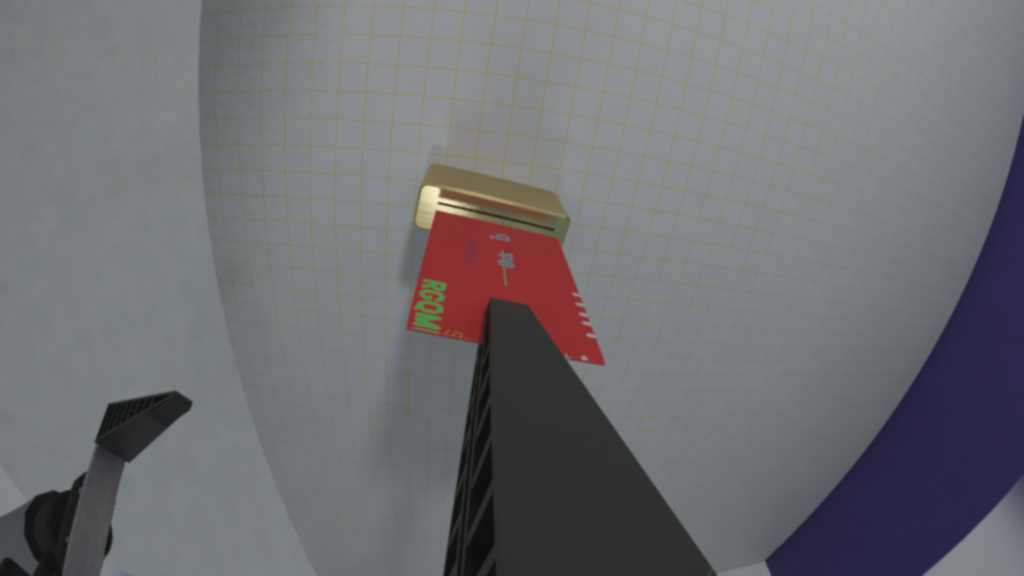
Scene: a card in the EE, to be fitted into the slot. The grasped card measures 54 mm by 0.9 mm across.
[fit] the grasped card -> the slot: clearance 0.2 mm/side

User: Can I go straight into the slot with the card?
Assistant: Yes. It's lined up and straight, so push it straight in.
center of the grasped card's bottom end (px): (497, 224)
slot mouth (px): (497, 216)
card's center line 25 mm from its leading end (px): (500, 249)
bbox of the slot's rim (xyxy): [439, 201, 553, 231]
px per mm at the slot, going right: 2.2
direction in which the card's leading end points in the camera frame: [-0.06, -0.49, 0.87]
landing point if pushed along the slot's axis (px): (496, 216)
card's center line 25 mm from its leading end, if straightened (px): (500, 249)
